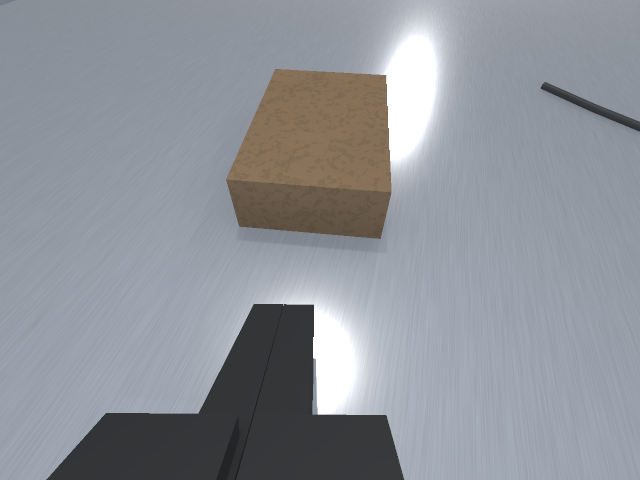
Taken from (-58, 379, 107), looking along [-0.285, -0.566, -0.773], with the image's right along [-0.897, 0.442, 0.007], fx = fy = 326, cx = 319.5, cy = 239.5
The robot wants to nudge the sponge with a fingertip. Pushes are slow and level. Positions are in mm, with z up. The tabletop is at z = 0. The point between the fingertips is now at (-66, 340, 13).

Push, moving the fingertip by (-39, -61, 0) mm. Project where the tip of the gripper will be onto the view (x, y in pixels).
(313, 179)

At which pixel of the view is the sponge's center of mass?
(320, 142)

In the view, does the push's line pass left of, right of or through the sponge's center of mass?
Through it

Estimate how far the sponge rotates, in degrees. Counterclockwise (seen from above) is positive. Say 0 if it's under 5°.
0
